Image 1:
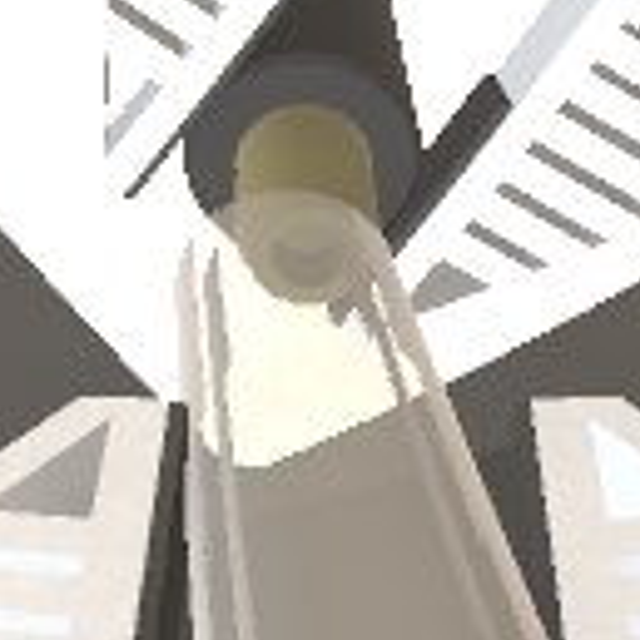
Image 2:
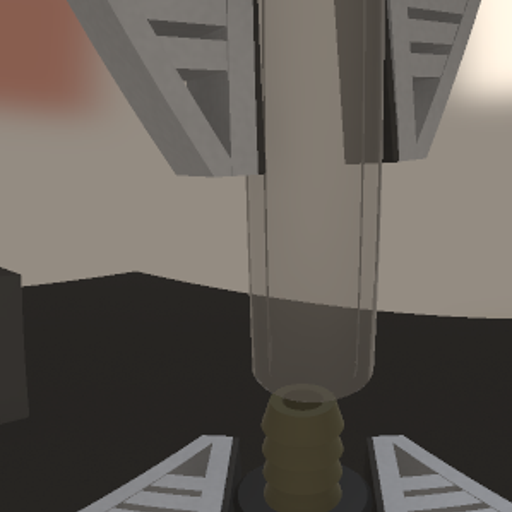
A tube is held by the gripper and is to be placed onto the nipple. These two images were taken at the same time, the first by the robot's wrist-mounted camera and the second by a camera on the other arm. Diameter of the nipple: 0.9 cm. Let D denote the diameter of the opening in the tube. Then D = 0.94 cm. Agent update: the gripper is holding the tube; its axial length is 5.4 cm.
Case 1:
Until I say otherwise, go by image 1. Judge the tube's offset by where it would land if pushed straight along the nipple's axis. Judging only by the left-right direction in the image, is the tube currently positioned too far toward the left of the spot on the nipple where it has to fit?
Yes
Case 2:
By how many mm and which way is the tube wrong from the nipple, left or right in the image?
1.4 mm left
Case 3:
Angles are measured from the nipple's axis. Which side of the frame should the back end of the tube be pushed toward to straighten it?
Left
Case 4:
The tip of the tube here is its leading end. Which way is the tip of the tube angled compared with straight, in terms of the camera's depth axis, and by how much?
Away from the camera, 5°
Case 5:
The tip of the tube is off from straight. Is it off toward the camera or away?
away
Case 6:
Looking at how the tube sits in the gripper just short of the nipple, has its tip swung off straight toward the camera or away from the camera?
Its tip has swung 5° away from the camera.
